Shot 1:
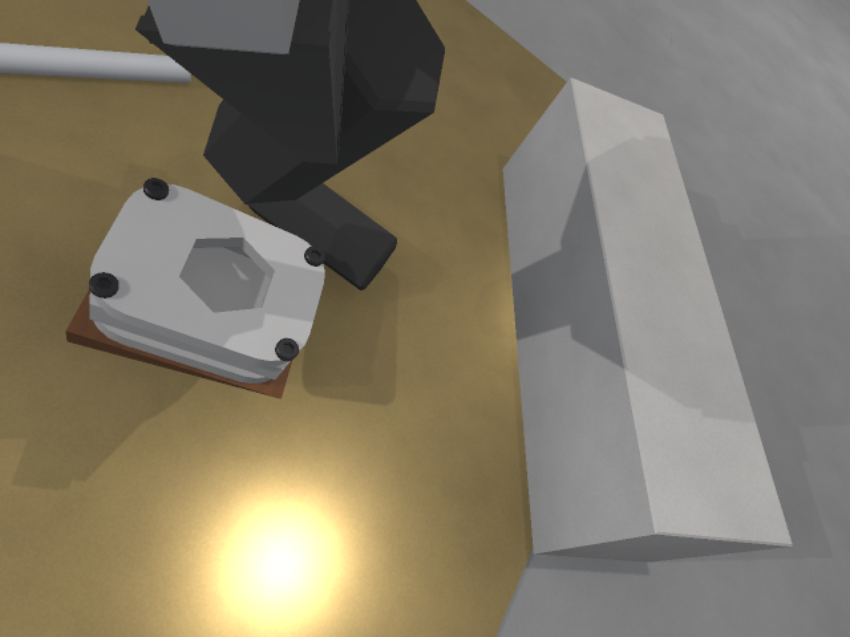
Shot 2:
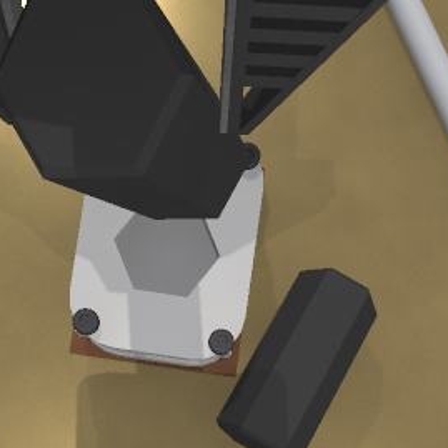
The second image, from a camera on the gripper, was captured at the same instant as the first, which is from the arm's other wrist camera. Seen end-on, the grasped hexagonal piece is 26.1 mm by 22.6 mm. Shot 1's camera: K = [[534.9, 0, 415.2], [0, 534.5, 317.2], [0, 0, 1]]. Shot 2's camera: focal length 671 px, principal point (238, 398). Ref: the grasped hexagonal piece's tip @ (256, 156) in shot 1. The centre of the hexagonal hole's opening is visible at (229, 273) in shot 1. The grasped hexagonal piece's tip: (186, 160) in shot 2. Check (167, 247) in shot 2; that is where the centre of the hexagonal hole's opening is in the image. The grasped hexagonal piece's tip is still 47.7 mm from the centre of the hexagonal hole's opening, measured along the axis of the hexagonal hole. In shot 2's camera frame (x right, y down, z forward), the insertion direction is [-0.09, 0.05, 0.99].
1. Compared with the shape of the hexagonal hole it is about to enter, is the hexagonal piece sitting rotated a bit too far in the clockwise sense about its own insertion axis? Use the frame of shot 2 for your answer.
No
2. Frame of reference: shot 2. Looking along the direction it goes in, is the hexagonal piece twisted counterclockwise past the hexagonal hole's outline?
Yes.
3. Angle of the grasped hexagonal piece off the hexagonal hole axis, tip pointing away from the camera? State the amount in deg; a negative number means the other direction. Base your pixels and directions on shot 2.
12
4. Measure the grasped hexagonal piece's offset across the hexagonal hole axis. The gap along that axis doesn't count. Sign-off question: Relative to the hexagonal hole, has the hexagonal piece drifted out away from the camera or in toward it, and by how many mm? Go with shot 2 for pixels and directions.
Out away from the camera, 4.4 mm
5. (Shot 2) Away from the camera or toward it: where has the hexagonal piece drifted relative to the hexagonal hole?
Away from it
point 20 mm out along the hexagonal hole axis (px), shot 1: (244, 238)
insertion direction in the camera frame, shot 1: [-0.48, 0.41, 0.78]
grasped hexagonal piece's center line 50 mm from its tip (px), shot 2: (94, 84)
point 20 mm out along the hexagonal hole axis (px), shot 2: (166, 224)
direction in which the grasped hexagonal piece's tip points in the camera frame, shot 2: [0.15, -0.16, 0.98]
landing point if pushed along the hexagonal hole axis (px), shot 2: (183, 231)
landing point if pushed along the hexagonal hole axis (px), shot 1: (216, 257)
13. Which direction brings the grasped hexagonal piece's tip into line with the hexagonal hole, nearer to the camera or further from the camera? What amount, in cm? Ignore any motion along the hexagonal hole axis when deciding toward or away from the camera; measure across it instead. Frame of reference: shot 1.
nearer, 0.36 cm
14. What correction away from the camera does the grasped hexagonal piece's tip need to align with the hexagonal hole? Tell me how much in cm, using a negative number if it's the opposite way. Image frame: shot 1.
-0.36
